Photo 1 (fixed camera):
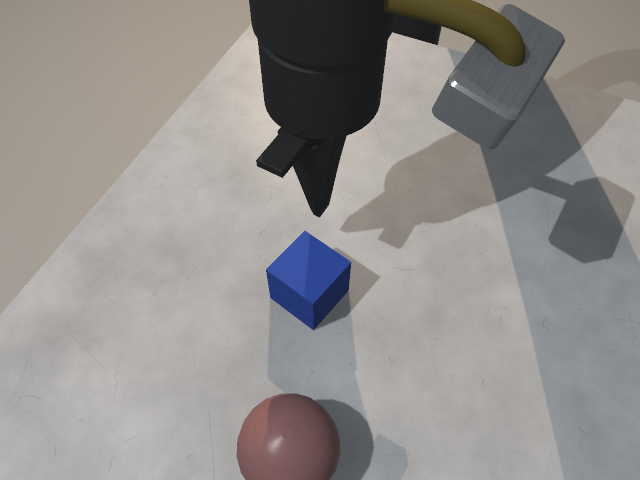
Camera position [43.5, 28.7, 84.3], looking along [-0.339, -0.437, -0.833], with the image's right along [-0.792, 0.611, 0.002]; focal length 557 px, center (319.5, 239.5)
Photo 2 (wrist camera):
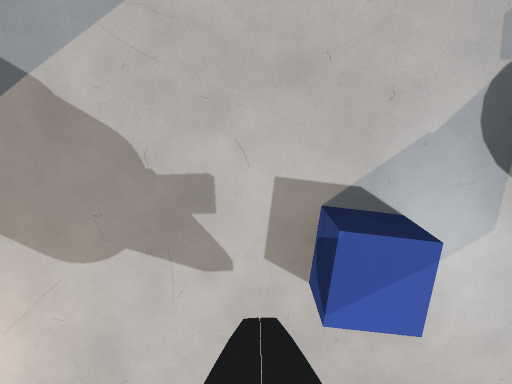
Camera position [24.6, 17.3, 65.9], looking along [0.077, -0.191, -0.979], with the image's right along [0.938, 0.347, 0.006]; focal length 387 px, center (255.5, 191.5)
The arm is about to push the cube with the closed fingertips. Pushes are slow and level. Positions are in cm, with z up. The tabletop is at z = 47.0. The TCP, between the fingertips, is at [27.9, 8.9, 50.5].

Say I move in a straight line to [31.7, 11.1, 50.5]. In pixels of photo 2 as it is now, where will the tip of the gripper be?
[359, 305]

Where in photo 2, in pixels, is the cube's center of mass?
[367, 265]

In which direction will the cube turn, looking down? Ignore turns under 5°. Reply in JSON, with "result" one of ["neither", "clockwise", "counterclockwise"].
{"result": "counterclockwise"}
